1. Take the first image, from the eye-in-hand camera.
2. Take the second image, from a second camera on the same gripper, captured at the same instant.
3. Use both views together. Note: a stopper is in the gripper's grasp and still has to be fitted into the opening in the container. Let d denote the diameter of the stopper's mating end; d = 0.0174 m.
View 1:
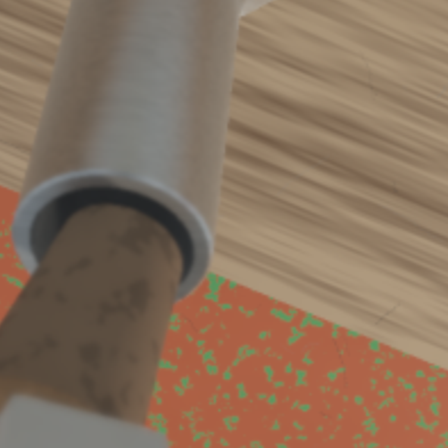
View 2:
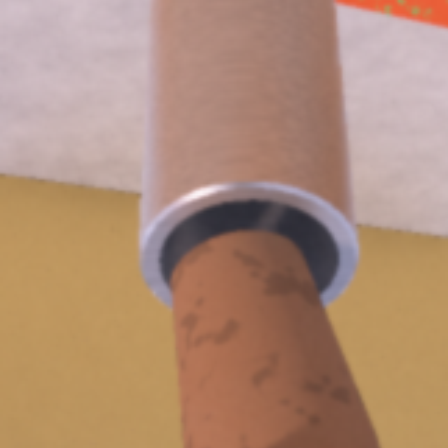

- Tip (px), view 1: [121, 253]
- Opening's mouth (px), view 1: [111, 247]
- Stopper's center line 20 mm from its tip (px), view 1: [60, 393]
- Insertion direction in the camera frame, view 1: [0.11, -0.68, 0.72]
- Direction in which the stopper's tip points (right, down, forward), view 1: [0.27, -0.63, 0.73]
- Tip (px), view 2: [238, 276]
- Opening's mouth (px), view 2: [250, 262]
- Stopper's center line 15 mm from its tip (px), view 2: [267, 398]
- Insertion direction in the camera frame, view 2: [-0.11, -0.73, 0.67]
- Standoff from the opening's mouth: 1.3 mm
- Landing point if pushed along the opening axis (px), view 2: [238, 266]
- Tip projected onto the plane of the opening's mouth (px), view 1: [122, 245]
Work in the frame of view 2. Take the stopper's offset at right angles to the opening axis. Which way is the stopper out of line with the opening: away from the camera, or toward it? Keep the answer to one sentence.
It is out of line away from the camera.
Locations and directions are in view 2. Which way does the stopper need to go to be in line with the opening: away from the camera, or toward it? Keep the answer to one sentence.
It needs to go toward the camera.
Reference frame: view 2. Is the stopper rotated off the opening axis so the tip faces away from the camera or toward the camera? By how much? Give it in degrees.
Toward, 2 degrees
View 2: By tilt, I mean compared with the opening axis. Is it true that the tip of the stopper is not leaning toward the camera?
No
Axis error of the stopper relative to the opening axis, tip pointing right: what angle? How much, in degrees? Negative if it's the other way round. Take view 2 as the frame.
-10
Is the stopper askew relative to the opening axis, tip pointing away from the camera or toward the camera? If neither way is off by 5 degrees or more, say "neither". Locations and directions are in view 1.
neither
